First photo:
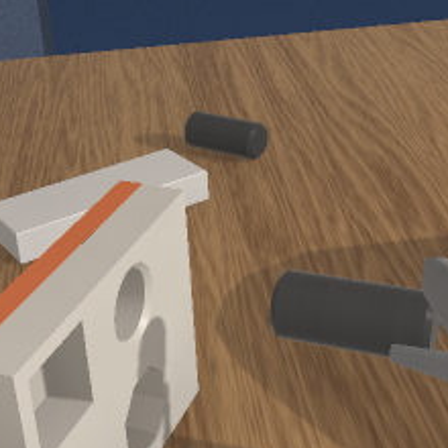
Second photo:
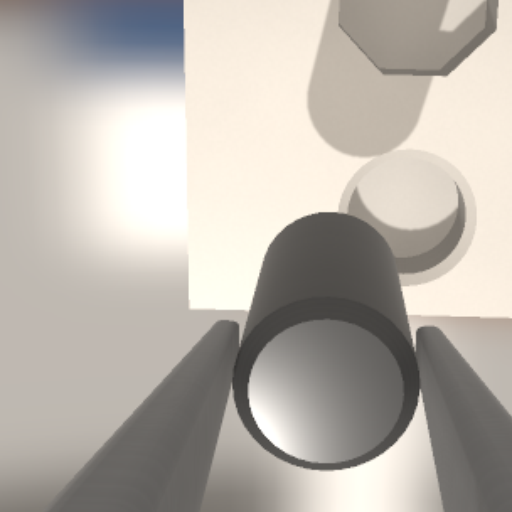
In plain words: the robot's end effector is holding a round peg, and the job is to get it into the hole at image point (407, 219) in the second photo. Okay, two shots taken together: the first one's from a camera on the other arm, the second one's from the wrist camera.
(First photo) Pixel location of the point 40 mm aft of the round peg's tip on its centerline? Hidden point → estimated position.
(407, 324)
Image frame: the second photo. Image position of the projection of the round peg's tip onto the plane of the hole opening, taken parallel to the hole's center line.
(331, 216)
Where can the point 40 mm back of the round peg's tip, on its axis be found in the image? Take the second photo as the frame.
(326, 367)
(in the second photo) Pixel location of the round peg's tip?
(329, 275)
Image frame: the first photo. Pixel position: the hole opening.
(134, 305)
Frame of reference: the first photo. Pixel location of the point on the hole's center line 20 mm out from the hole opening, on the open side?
(192, 315)
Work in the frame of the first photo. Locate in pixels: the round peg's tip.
(278, 302)
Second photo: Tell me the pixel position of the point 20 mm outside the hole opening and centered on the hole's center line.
(414, 243)
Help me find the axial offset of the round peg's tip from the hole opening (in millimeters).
43 mm
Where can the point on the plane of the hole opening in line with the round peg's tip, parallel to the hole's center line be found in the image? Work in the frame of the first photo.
(154, 281)
